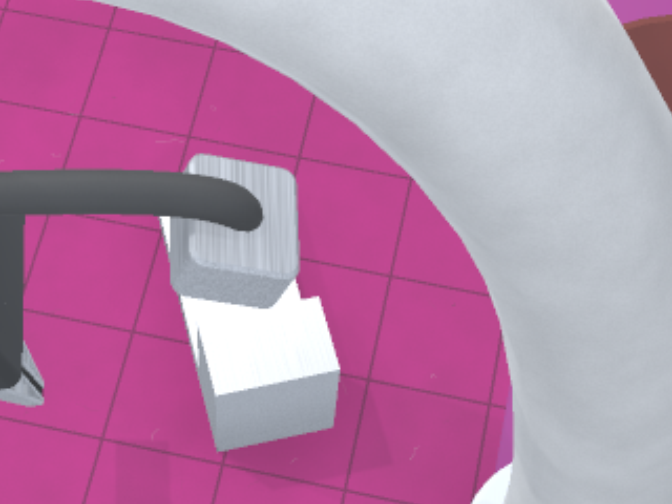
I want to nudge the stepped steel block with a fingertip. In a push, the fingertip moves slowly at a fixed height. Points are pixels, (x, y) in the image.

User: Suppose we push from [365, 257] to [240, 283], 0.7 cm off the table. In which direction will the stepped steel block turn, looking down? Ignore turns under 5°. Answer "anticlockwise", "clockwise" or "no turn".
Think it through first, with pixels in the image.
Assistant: In the image, it goes mostly left.
The center of mass is at [254, 341]. Projected to the push's height, it's at [254, 355].
The push's line passes above the center of mass.
Pushing left, above the center of mass, turns it counterclockwise.
Answer: anticlockwise
